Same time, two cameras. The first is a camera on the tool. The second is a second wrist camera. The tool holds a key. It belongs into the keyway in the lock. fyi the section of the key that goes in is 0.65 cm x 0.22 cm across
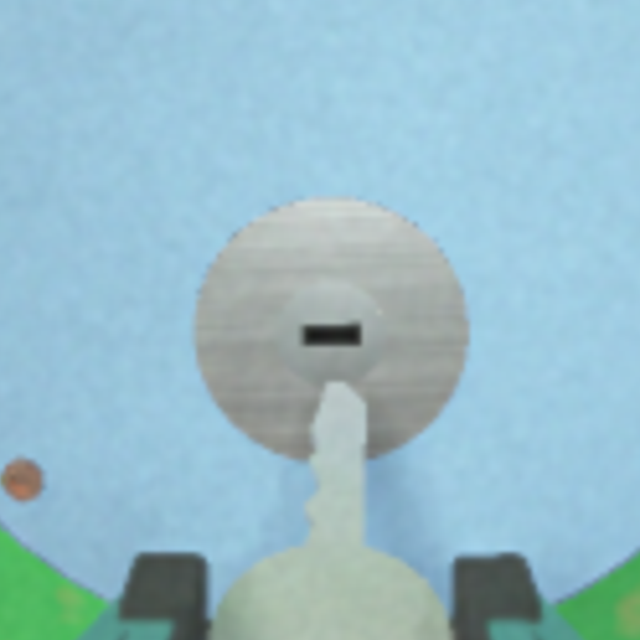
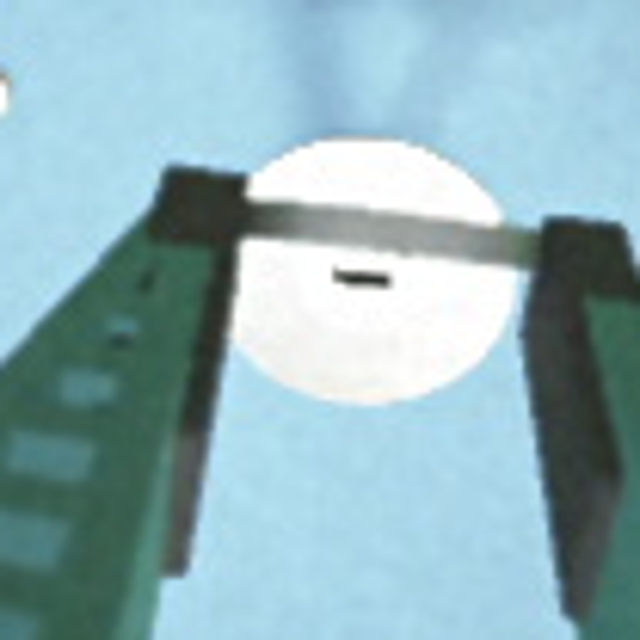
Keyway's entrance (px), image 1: (331, 335)
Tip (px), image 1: (336, 388)
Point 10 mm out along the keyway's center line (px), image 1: (330, 358)
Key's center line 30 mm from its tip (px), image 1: (331, 616)
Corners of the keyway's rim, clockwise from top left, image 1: (300, 325), (360, 323), (361, 344), (302, 346)
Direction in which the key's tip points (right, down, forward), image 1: [0.00, -0.70, 0.71]
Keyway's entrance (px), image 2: (361, 278)
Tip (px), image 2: (362, 249)
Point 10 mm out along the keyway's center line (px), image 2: (360, 328)
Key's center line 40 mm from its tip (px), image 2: (401, 234)
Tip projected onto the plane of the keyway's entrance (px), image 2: (362, 233)
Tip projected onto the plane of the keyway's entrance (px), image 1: (336, 379)
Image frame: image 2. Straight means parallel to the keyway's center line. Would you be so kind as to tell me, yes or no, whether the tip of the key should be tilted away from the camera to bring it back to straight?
No
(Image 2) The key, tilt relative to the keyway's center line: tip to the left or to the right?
Left
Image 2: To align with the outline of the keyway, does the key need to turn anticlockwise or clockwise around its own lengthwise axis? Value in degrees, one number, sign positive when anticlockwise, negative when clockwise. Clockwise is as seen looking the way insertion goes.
3
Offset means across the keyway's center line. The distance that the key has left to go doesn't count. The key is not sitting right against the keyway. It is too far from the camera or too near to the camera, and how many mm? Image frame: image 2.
Too near to the camera, by 5.3 mm.
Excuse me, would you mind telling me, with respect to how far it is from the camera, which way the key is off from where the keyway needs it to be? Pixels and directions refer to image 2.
Too near the camera
